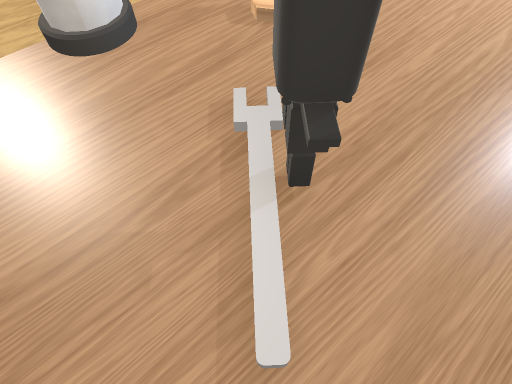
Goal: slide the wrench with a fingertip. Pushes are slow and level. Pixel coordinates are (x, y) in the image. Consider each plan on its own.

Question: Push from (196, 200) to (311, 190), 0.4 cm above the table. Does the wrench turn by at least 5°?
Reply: Yes.

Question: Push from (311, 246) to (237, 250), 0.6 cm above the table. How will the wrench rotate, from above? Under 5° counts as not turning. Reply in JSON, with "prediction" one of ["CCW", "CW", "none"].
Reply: {"prediction": "CW"}

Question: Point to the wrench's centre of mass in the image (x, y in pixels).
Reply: (262, 182)

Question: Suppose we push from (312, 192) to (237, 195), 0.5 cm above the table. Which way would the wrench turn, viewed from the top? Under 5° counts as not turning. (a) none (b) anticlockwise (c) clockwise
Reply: c

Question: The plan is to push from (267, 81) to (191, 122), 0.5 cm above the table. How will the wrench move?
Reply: It slides, and turns counterclockwise by about 25° (seen from above).

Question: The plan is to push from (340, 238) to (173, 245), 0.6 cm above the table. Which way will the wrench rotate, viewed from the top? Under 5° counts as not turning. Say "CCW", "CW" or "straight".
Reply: CW

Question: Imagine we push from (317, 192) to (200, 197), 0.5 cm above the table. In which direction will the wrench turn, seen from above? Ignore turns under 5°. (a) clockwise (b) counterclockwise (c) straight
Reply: a

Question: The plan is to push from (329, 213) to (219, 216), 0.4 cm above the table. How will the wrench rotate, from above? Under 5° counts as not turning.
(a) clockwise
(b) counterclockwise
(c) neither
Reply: a
